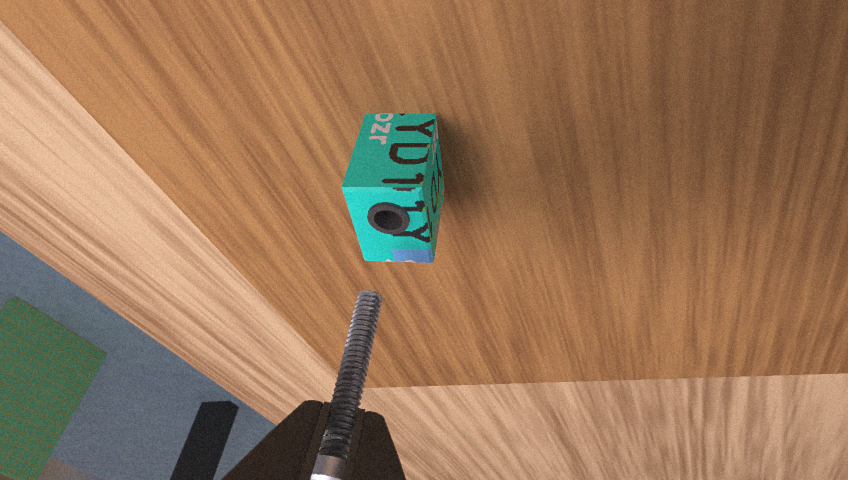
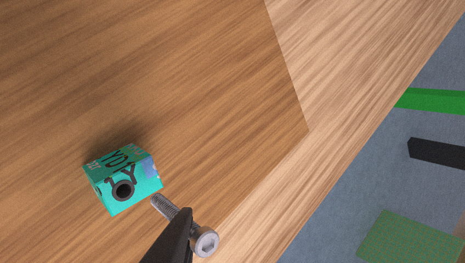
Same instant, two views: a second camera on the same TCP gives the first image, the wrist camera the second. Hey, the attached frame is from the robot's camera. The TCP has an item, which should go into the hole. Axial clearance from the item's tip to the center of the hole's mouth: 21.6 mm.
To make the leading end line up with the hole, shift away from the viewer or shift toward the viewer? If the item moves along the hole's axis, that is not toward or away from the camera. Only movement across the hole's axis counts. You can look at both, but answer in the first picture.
toward
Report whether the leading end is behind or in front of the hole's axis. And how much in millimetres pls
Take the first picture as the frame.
behind, 11.4 mm
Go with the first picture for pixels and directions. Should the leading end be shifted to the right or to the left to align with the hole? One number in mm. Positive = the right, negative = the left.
0.0
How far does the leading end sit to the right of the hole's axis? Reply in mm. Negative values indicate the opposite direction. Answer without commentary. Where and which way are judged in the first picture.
0.0
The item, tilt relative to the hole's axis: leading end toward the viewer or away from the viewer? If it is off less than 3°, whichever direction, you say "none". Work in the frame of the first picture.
none
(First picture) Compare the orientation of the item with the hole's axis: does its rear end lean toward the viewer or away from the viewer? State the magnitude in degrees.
0°
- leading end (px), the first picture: (370, 296)
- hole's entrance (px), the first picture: (388, 220)
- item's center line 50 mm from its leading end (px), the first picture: (331, 465)
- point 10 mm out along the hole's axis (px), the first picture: (382, 244)
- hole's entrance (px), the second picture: (123, 190)
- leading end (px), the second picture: (156, 198)
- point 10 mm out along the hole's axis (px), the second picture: (129, 196)
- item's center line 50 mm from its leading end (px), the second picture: (202, 239)
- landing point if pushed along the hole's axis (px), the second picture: (142, 186)
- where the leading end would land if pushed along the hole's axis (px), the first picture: (383, 242)
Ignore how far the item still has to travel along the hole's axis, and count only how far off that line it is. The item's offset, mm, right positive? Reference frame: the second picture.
11.4 mm
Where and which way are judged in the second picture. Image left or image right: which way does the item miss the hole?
Image right
